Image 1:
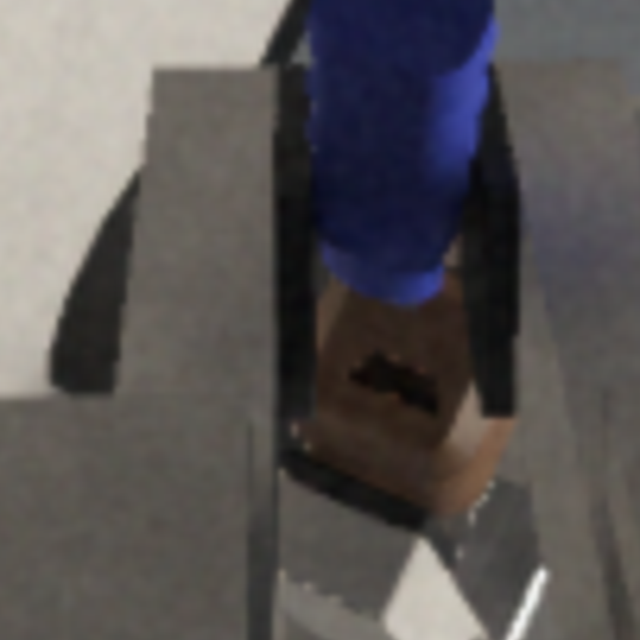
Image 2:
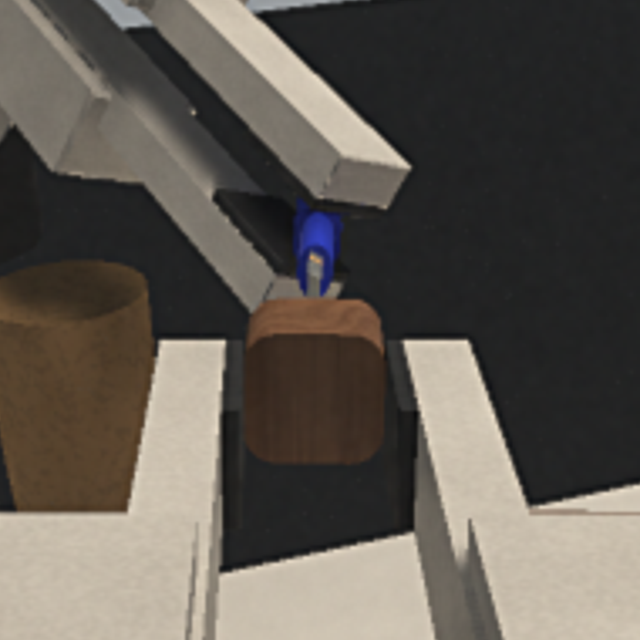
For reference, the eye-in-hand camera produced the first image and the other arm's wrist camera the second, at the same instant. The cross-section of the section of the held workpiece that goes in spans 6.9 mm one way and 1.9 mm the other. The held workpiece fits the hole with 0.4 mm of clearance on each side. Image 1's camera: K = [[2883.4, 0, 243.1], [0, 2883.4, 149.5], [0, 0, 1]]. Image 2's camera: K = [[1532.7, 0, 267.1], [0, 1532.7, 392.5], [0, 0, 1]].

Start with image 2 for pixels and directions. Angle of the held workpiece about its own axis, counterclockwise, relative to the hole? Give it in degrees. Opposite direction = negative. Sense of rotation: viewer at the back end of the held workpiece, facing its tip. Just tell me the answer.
2
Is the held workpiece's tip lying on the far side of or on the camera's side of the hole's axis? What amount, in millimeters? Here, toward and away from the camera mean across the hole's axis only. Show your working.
Image 2: tip at (313, 292), hole at (300, 350)
Image 1: tip at (379, 286), hole at (398, 380)
Let g be the gap along the axis, d the offset away from image 2's camera, and s the offset to the right in image 2
s ≈ 1.7 mm
In image 2 it looks 8.7 mm out along the axis: 0.35 g - 0.94 d + 0.01 s = 8.7
In image 1 it looks 7.1 mm out along the axis: 0.25 g + 0.7 d + 0.67 s = 7.1
Solving: g = 24.3 mm, d = -0.2 mm
So: Camera's side, 0.2 mm
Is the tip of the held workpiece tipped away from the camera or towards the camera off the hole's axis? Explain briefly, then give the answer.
Tip at (313, 292)
20 mm back along its center line: (317, 240)
If it were straight, that would be at (313, 254)
The difference has a component of 14.6 px towards the camera
At about 5.95 px/mm, that's 14.6 / 5.95 = 2.5 mm
Its back end leans asin(2.5 / 20) = 7° that way, so its tip points away from the camera
So: Away
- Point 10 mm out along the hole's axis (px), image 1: (386, 351)
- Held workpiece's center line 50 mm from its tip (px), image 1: (396, 84)
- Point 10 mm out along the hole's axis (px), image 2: (301, 325)
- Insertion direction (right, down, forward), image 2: [-0.03, 0.37, -0.93]
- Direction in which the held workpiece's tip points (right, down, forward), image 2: [-0.05, 0.48, -0.87]
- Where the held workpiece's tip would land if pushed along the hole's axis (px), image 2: (313, 349)
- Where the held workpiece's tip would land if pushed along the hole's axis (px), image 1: (408, 363)
